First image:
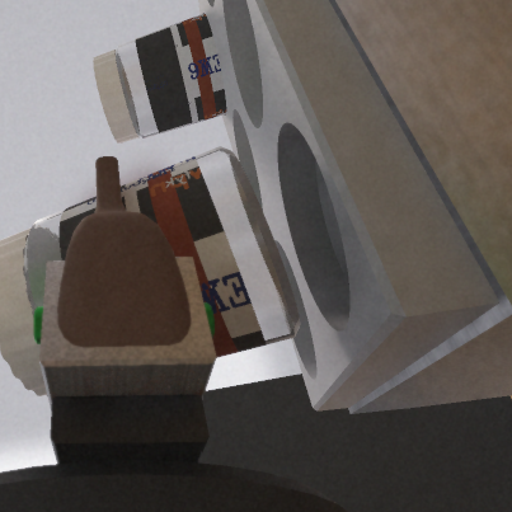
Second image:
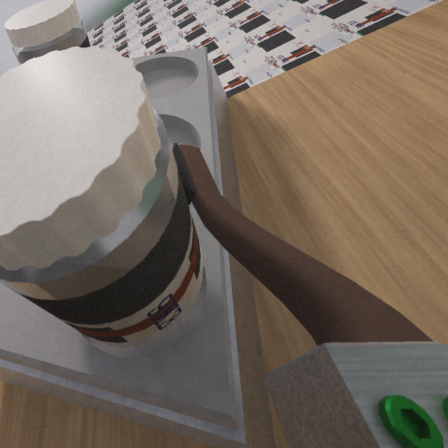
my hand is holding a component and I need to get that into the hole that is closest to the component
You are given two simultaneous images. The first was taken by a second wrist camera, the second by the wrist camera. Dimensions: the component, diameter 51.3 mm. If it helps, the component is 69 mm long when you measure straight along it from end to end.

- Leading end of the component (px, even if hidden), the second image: [123, 259]
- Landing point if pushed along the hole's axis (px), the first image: [308, 226]
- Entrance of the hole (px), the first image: [307, 226]
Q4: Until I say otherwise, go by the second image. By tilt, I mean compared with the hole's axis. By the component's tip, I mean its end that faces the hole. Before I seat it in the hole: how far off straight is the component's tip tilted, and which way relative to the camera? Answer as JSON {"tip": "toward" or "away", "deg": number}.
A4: {"tip": "away", "deg": 2}
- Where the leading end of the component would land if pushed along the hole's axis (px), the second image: [129, 273]
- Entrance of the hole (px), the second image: [129, 272]
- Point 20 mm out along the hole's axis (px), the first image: [225, 244]
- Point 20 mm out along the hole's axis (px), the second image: [117, 244]
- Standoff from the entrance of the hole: 0.0109 m
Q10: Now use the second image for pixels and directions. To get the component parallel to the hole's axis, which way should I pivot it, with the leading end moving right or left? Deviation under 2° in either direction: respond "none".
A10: Left
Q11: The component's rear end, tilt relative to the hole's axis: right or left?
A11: Left
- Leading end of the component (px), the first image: [262, 237]
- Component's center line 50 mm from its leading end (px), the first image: [86, 295]
